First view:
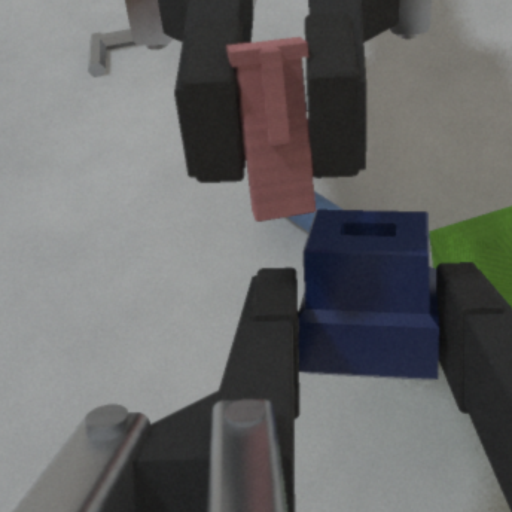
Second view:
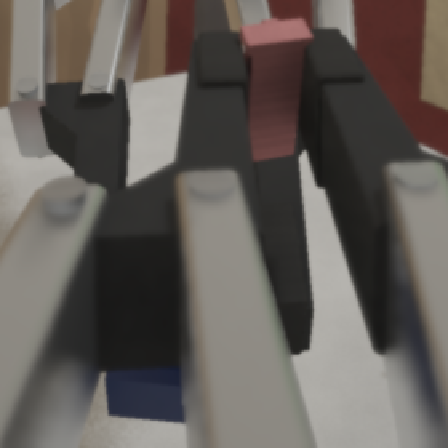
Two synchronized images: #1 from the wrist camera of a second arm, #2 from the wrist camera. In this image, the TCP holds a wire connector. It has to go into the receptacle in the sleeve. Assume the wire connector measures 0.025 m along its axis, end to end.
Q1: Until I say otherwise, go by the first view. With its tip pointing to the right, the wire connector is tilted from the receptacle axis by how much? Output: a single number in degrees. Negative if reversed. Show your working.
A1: Tip at [283, 212]
20 mm back along its center line: [270, 81]
If it were straight, that would be at [276, 80]
The difference has a component of 6.1 px to the left
At about 7.15 px/mm, that's 6.1 / 7.15 = 0.9 mm
Its rear end leans asin(0.9 / 20) = 3° that way, so its tip points to the right
Answer: 3

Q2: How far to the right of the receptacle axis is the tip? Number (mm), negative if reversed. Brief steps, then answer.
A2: Tip at [283, 212], receptacle at [368, 229]
Gap along the axis ≈ 11.0 mm
Pushed straight in, it lands at [287, 277]
Its miss has a component of 82.4 px to the left
Scale that way ≈ 6.16 px/mm
Offset = 82.4 / 6.16 = 13.4 mm
Answer: -13.4

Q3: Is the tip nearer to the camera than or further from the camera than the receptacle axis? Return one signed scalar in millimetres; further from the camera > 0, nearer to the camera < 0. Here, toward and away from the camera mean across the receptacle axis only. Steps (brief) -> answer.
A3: The first view: tip at [283, 212], receptacle at [368, 229]
The second view: tip at [265, 150], receptacle at [186, 276]
Let g be the gap along the axis, d the offset away from the first view's camera, and s the offset to the right in the first view
s ≈ -13.4 mm
In the first view it looks 2.6 mm out along the axis: 0.9 g + 0.44 d + 0.03 s = 2.6
In the second view it looks 18.3 mm out along the axis: 0.6 g - 0.8 d + 0.04 s = 18.3
Solving: g = 10.9 mm, d = -15.4 mm
Answer: -15.4

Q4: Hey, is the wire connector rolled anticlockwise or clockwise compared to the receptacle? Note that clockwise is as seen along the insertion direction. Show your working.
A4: Across its tip, its midline runs from [253, 217] to [313, 206]
Matched to the receptacle, that would run from [254, 212] to [313, 211]
So it's rolled about 21° anticlockwise
Answer: anticlockwise

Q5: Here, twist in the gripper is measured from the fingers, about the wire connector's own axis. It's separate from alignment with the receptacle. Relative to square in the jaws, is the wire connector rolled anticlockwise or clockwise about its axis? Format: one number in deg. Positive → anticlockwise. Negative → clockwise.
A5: 12
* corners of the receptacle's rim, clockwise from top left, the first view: [342, 222], [396, 223], [395, 236], [339, 235]
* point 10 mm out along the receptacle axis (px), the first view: [367, 175]
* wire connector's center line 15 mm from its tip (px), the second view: [271, 82]
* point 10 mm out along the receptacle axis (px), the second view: [185, 232]
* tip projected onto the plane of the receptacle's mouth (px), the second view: [264, 195]

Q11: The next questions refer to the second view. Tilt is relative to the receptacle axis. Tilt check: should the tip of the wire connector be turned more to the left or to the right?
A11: right

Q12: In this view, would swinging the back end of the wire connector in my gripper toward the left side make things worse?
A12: No
